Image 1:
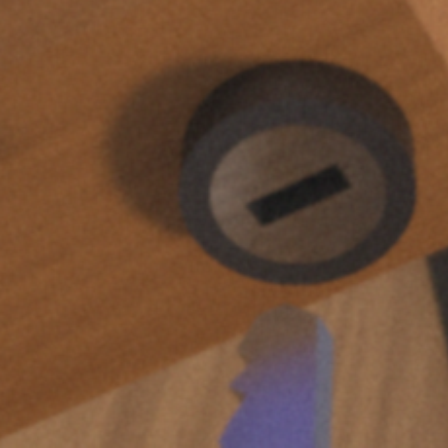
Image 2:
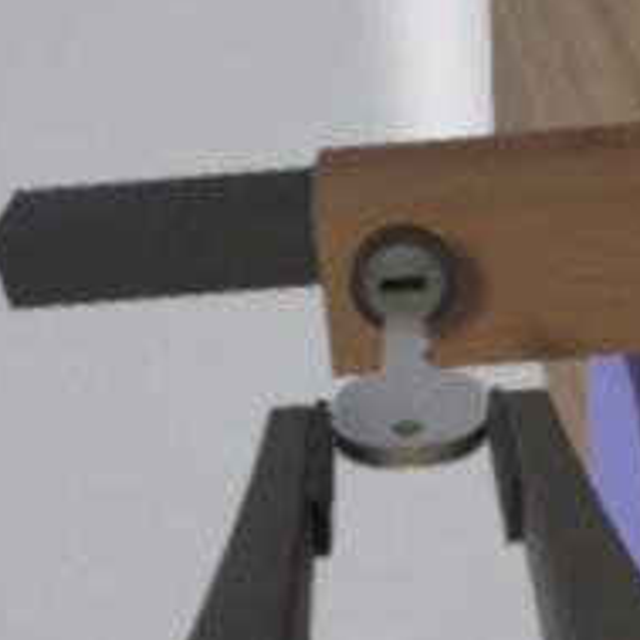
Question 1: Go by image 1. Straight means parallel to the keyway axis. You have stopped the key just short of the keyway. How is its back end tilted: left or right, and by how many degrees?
Left, 2°
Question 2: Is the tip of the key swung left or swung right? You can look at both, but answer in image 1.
It's swung right.
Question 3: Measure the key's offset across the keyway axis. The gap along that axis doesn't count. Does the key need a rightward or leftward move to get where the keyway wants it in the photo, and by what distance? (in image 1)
Rightward, 1.3 mm
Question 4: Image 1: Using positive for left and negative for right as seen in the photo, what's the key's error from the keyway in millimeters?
+1.3 mm
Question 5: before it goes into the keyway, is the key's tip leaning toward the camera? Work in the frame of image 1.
no
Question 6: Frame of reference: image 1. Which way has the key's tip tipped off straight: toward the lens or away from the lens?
Away from the lens, by 5°.
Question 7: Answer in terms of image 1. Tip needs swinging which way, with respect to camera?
Toward the camera.
